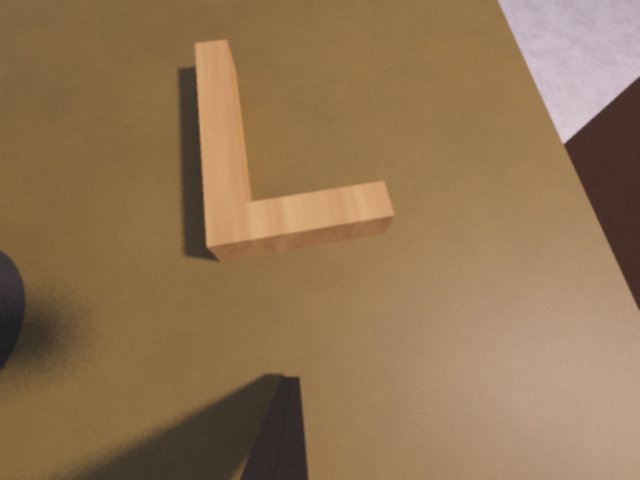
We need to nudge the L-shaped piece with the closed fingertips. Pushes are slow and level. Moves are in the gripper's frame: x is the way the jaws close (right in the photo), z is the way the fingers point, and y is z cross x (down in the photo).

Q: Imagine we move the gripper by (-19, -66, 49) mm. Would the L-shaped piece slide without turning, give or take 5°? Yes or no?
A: Yes

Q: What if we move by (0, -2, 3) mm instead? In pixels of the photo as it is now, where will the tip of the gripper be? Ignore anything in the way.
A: (291, 376)

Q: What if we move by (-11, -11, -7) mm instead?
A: (257, 374)

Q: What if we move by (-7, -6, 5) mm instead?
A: (274, 363)

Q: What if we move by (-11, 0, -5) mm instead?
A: (259, 396)

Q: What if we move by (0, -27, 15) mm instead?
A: (294, 306)
